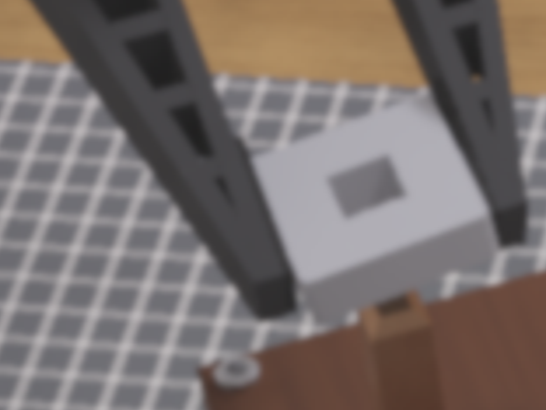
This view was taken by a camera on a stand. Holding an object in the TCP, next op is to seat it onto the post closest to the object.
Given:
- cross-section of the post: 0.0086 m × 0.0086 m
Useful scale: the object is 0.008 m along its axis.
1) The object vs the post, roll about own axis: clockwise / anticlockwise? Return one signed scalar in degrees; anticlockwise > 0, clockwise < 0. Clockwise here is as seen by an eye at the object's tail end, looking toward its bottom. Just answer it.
1.7
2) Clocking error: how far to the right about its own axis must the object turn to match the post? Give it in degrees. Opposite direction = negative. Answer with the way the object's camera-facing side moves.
-1.7
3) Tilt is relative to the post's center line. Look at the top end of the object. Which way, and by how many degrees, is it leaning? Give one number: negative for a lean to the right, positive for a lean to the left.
+5.7°
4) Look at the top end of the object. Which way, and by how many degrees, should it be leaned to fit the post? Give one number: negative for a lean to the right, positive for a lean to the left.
-5.7°
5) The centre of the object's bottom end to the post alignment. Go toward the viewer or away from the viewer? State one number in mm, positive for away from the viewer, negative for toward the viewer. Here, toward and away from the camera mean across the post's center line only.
0.1
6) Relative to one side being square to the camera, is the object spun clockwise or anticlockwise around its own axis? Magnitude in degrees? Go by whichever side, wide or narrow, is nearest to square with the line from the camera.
6.0° anticlockwise
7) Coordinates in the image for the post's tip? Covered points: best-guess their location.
[391, 302]
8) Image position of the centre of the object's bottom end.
[379, 230]
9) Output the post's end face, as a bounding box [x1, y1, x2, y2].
[370, 286, 412, 318]
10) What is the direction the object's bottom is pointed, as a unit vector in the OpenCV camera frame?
[0.12, 0.68, 0.72]
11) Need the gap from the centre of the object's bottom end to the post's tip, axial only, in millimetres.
14.0
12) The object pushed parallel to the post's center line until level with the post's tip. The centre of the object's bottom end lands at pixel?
[391, 302]
